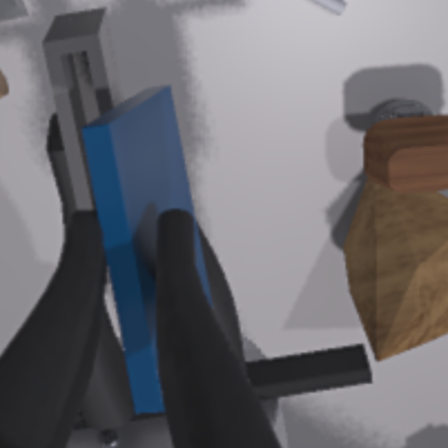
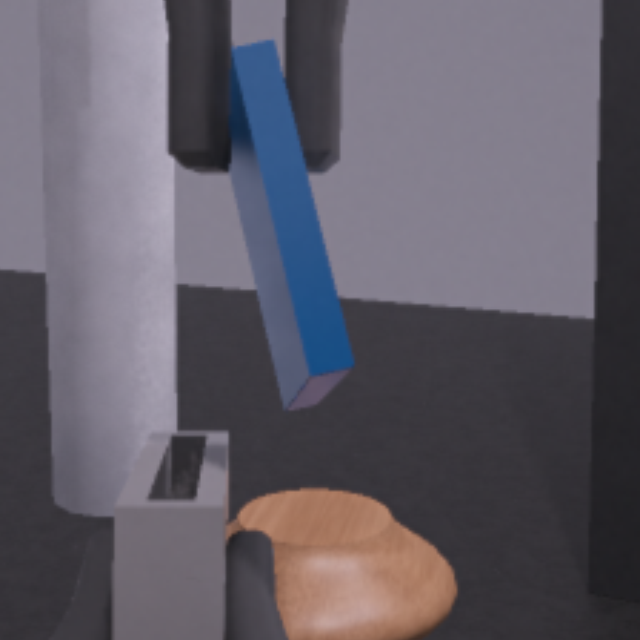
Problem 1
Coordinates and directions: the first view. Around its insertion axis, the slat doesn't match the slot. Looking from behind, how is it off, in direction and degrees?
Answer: Counter-clockwise by 2°
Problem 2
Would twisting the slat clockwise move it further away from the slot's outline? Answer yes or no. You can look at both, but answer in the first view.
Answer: No
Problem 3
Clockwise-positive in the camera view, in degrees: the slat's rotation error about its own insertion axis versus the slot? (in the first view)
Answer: -2°
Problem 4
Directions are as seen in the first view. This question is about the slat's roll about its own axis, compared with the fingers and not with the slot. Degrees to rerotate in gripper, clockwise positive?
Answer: +11°
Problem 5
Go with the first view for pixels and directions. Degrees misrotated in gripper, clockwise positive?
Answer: -11°
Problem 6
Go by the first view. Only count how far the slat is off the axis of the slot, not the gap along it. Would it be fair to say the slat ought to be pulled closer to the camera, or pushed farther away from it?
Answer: pulled
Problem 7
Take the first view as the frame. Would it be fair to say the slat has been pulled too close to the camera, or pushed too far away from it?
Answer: pushed
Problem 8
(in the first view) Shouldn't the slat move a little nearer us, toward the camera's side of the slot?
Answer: Yes
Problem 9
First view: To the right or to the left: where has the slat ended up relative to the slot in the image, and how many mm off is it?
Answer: To the right, 19.4 mm
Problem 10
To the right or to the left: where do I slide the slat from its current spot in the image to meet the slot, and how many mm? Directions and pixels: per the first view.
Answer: To the left, 19.4 mm
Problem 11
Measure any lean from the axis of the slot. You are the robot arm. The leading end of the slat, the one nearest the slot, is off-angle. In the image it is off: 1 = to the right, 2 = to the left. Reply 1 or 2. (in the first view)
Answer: 1
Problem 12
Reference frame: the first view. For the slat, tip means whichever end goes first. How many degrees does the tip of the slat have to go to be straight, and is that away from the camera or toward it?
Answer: 7°, toward the camera
